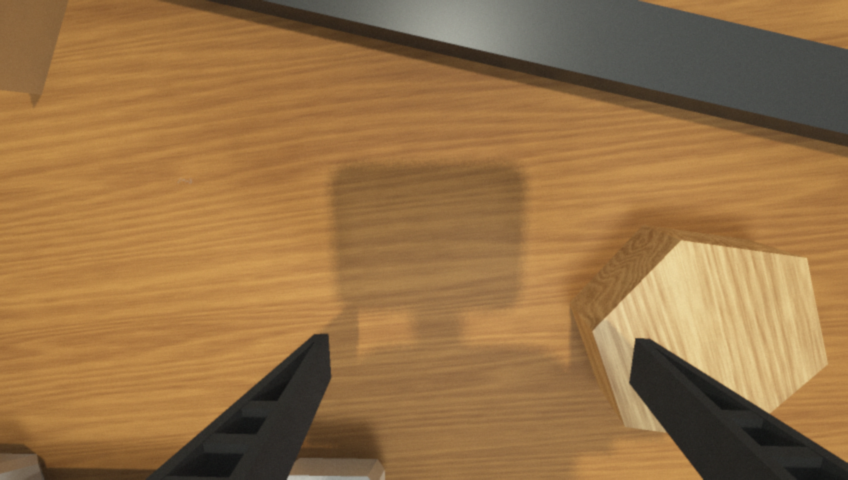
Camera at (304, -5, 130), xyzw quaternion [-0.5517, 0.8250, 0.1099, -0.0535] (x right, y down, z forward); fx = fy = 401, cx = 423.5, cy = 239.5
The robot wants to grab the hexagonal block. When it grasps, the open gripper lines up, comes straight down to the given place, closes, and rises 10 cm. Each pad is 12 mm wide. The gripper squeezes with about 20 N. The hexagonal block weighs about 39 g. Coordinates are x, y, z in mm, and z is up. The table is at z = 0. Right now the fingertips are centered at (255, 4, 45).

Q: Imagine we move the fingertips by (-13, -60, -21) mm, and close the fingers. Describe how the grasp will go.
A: The fingers miss it, and close on air.

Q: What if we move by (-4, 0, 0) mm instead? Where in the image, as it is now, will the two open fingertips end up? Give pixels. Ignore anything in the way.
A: (337, 369) and (636, 374)

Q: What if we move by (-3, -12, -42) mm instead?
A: (398, 285) and (610, 287)
